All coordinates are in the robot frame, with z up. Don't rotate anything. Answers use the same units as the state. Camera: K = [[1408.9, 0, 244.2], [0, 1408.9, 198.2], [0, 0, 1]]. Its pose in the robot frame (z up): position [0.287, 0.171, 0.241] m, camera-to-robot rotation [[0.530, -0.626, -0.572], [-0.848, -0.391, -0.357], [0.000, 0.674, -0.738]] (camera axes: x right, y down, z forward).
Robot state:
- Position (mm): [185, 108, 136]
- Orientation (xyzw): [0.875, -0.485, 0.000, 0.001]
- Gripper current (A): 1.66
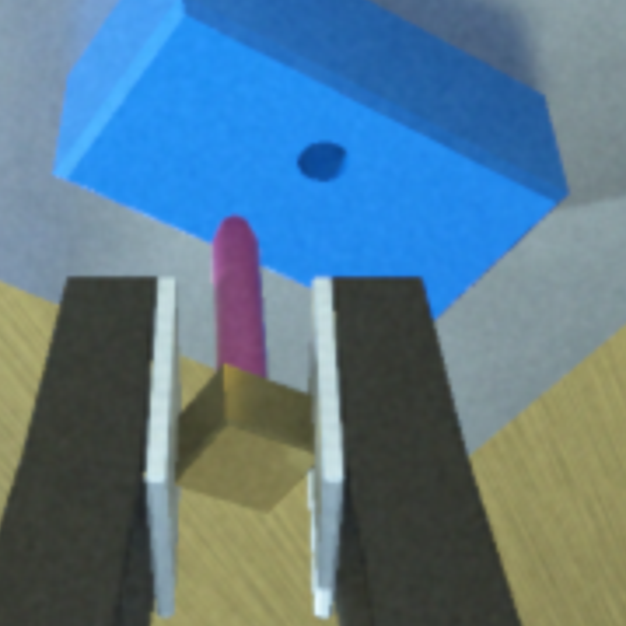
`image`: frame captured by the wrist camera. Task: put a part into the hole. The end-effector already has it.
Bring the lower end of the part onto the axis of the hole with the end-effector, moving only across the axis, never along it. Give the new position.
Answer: [188, 95, 136]
